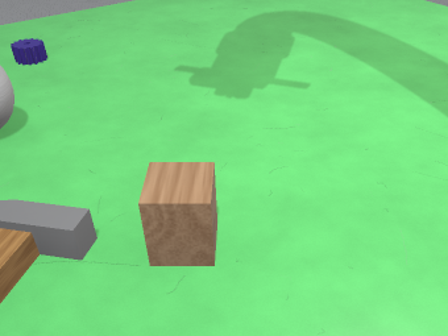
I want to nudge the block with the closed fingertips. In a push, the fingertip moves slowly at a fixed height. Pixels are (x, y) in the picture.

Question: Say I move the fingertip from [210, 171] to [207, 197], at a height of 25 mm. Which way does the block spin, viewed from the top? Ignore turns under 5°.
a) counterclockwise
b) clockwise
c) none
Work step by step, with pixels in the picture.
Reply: In the picture, it goes mostly down.
The center of mass is at [182, 214]. Projected to the push's height, it's at [181, 210].
The push's line passes right of the center of mass.
Pushing down, right of the center of mass, turns it clockwise.
Answer: b
